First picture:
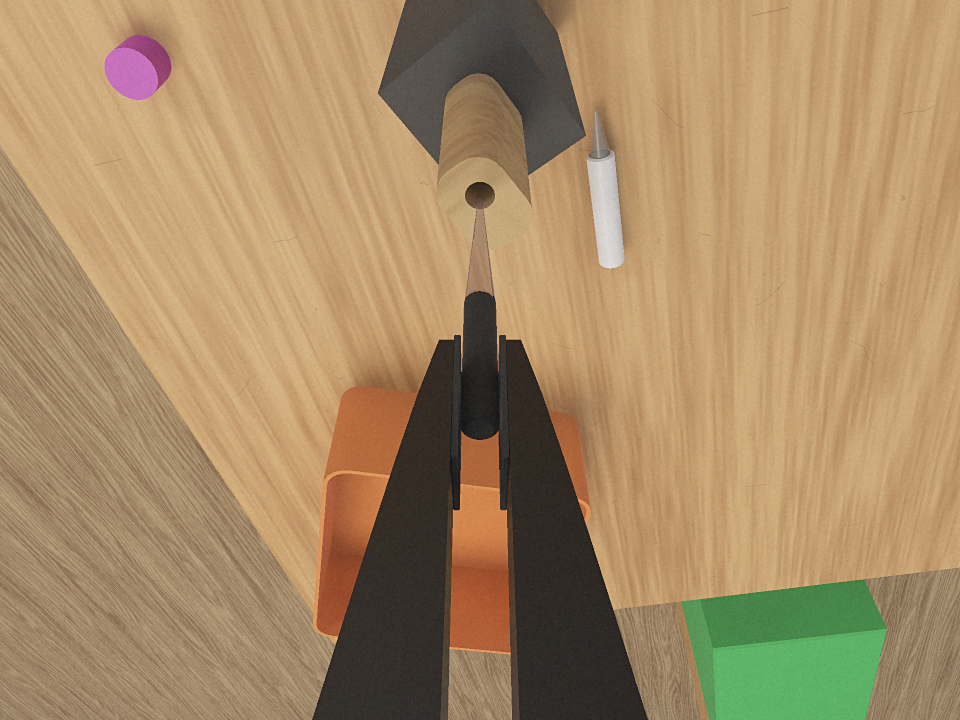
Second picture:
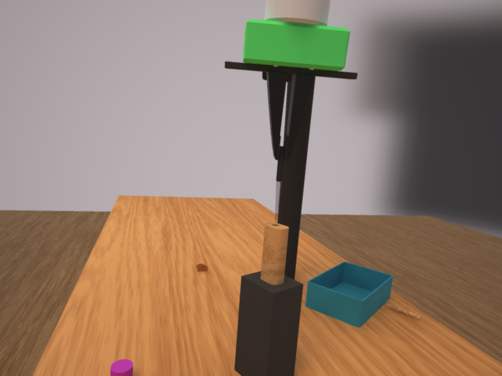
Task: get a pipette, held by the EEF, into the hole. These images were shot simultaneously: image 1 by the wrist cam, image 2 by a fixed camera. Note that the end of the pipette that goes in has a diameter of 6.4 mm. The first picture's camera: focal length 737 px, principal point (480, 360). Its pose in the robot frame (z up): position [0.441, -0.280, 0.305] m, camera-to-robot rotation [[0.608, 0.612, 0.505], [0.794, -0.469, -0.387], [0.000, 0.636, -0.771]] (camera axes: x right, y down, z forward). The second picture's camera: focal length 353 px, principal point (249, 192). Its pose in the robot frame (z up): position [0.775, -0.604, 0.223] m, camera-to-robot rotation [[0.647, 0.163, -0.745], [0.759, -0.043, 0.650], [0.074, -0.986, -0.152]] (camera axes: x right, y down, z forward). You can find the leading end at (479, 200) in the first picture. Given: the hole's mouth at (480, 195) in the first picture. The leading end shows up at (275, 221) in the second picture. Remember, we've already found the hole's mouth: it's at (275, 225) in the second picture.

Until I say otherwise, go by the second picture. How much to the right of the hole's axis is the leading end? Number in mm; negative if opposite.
-0.1

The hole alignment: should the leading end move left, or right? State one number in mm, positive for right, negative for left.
0.1
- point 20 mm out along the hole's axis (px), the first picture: (480, 234)
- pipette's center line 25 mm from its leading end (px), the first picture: (479, 252)
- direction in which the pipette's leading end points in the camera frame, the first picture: [0.00, -0.64, 0.77]
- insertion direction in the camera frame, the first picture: [0.00, -0.64, 0.77]
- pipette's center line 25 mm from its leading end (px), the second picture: (277, 199)
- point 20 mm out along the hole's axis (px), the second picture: (276, 207)
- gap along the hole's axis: 3.8 mm
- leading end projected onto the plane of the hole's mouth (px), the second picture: (275, 225)
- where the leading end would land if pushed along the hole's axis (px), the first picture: (479, 193)

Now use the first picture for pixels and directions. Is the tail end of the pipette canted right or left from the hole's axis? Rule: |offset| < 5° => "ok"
ok
